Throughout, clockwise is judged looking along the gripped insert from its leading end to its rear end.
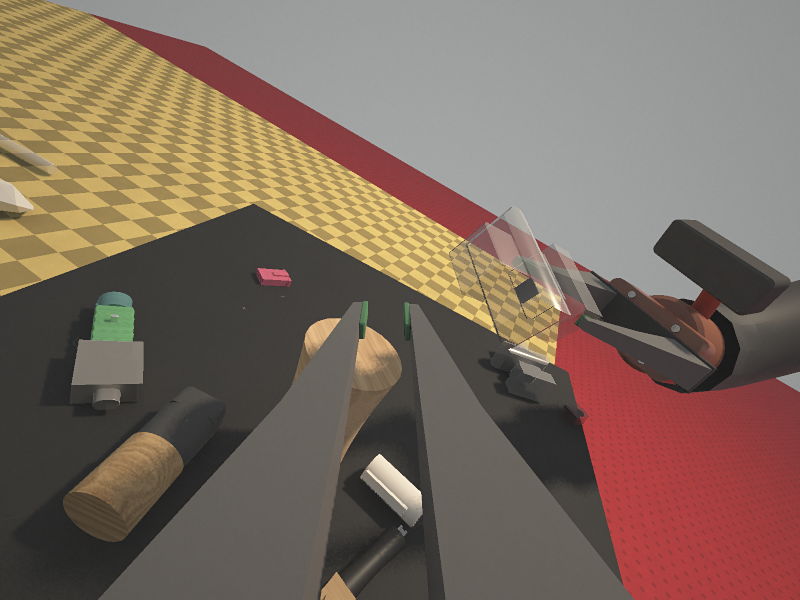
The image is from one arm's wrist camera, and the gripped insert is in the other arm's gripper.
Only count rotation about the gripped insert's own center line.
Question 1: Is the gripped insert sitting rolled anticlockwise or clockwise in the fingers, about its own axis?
clockwise
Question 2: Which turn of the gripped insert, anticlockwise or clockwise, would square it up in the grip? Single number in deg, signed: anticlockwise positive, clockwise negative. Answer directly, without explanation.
19
